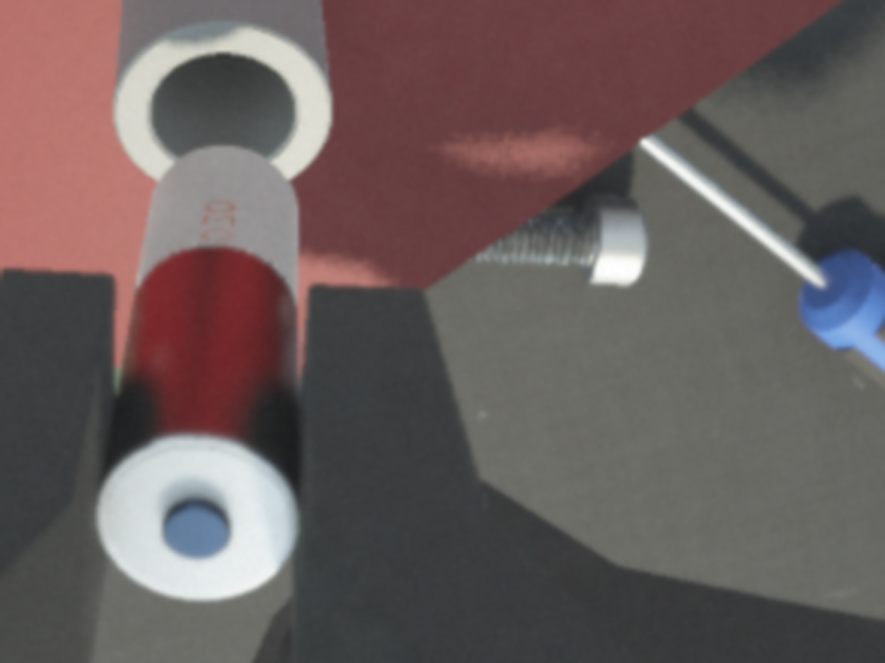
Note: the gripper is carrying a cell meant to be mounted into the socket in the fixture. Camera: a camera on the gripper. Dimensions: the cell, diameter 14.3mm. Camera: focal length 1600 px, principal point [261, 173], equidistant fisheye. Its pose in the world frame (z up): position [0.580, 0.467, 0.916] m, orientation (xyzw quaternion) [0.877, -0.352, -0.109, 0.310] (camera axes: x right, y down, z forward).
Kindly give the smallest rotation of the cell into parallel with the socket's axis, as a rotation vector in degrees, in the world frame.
[12, -8, 0]
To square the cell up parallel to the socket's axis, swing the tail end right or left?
right
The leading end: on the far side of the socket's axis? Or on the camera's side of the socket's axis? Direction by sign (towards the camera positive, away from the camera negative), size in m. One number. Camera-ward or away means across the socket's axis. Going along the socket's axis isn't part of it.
0.000
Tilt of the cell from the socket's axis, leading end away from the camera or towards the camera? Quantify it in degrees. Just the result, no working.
14 degrees away
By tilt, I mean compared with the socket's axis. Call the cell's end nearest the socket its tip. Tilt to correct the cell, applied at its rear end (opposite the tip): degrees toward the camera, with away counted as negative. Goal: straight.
-14°
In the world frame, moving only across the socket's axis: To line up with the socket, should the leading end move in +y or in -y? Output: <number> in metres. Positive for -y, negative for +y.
0.000
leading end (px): [224, 211]
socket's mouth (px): [222, 115]
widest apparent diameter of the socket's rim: 146 px
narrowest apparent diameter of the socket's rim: 117 px
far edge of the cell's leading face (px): [224, 276]
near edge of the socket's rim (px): [222, 54]
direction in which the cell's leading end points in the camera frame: [0.02, -0.41, 0.91]
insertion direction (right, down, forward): [-0.03, -0.62, 0.78]
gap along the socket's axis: 0.016 m
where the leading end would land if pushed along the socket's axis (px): [222, 113]
